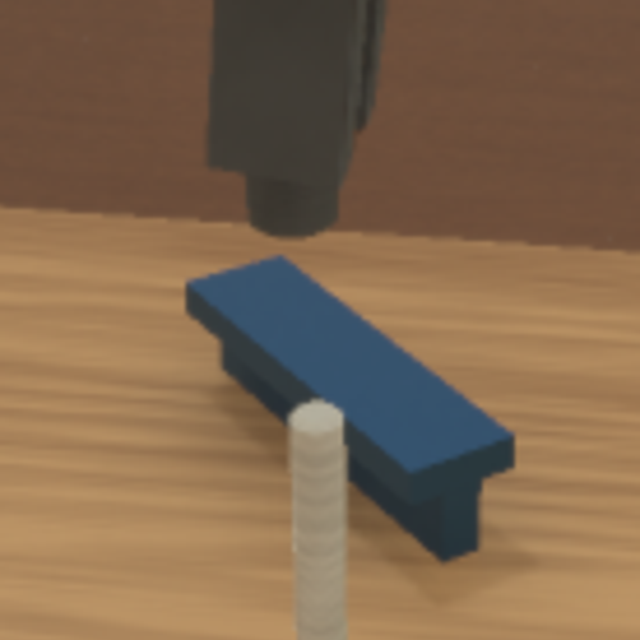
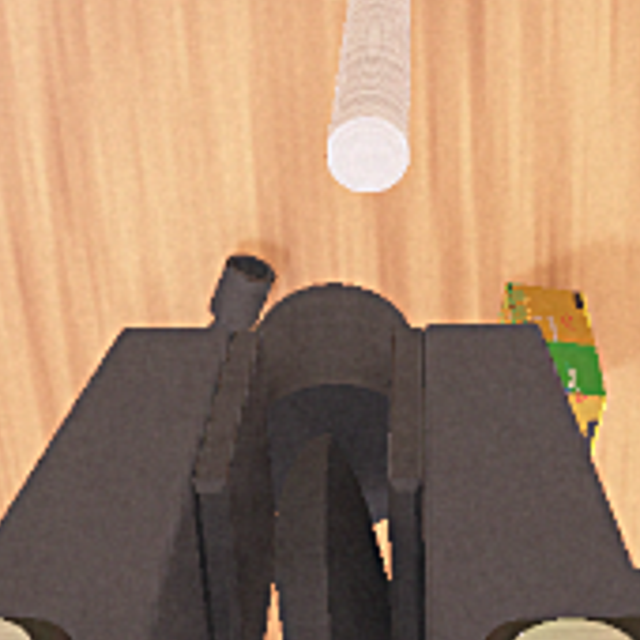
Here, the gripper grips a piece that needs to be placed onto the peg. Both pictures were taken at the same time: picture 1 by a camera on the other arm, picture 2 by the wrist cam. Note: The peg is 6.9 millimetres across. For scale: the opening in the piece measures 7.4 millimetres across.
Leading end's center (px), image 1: (293, 217)
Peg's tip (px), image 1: (316, 411)
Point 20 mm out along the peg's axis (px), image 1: (313, 271)
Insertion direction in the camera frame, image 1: [-0.03, 0.85, 0.52]
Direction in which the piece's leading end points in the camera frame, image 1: [-0.01, 0.82, 0.57]
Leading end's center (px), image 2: (333, 352)
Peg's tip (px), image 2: (367, 160)
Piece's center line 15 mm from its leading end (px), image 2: (336, 491)
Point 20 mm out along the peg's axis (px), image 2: (359, 273)
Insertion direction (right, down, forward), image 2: [-0.01, -0.49, 0.87]
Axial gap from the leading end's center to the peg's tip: 26 mm
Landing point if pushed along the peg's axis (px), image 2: (349, 189)
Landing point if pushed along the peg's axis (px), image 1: (298, 403)
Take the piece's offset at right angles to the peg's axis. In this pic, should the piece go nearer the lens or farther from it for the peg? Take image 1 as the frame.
Nearer
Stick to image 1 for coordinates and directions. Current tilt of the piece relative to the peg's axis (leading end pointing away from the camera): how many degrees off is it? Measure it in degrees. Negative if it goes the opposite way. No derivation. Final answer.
+2.9
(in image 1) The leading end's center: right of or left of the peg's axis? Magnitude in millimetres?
Left, 2 mm
